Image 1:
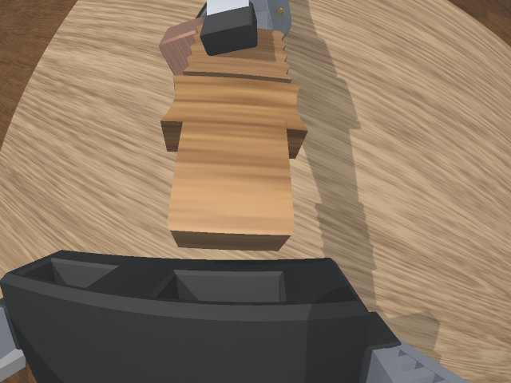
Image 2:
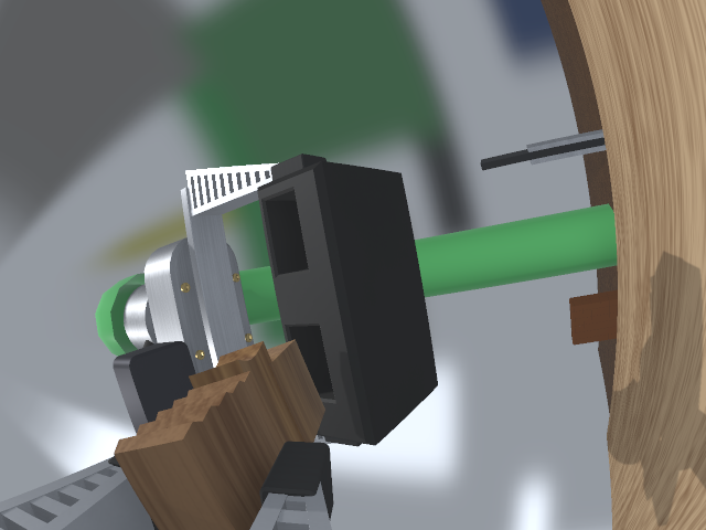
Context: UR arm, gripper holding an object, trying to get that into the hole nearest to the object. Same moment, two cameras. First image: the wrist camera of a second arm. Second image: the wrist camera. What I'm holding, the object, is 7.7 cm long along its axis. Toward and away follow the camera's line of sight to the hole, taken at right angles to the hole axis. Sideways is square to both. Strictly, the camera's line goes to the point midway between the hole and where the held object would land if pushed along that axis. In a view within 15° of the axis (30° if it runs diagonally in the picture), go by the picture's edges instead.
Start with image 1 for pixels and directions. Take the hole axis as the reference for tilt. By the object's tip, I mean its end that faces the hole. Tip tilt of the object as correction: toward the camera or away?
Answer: As correction, the tip should be tilted 31° away from the camera.
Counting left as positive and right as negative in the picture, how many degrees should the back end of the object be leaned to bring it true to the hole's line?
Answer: 5°
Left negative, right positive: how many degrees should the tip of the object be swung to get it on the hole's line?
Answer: 5°
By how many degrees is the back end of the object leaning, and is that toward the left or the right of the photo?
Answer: 5°, toward the right.
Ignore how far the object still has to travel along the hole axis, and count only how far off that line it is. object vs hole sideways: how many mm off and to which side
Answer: 2.6 mm, right
